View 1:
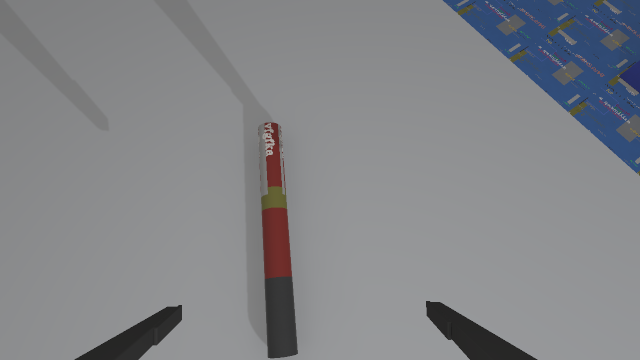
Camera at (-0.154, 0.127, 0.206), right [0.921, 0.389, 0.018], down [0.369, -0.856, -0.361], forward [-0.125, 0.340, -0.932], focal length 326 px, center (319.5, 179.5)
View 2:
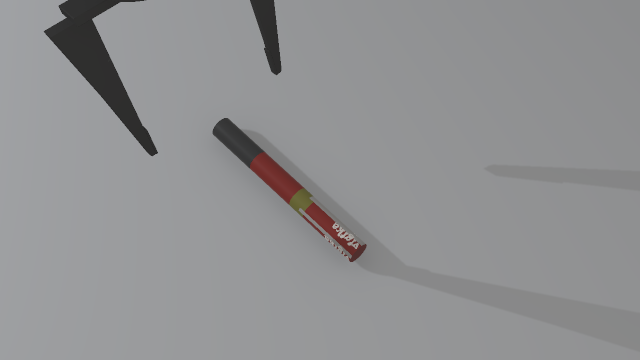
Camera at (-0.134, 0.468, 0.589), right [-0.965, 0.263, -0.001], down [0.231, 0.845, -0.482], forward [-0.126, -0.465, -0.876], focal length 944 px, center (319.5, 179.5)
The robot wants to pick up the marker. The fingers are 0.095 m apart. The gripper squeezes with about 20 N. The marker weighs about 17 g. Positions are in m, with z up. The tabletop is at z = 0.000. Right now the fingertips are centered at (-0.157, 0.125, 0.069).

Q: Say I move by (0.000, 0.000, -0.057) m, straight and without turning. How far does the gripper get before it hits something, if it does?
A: All the way
